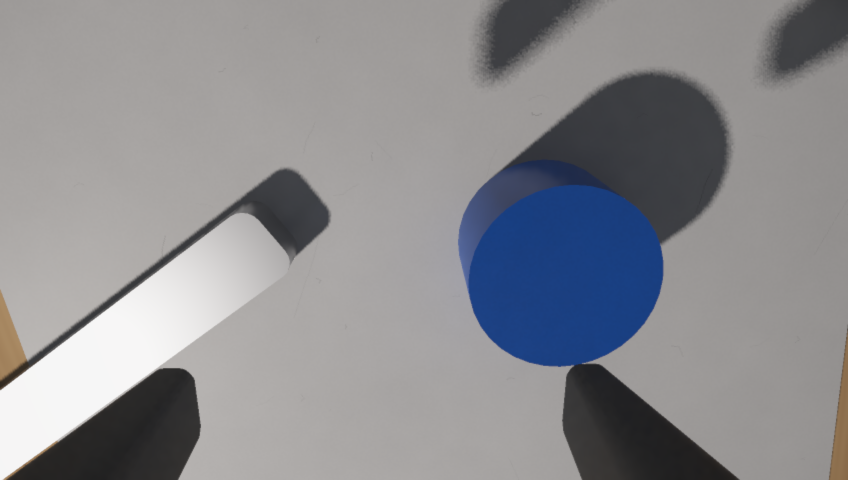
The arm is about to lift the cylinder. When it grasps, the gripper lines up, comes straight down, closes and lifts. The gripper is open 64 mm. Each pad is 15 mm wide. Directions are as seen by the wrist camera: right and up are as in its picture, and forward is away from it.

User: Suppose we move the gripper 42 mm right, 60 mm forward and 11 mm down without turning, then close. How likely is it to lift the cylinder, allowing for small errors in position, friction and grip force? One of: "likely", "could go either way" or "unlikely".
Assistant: unlikely

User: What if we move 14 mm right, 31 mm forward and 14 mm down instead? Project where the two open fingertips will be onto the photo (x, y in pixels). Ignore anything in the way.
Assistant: [311, 428] and [592, 424]
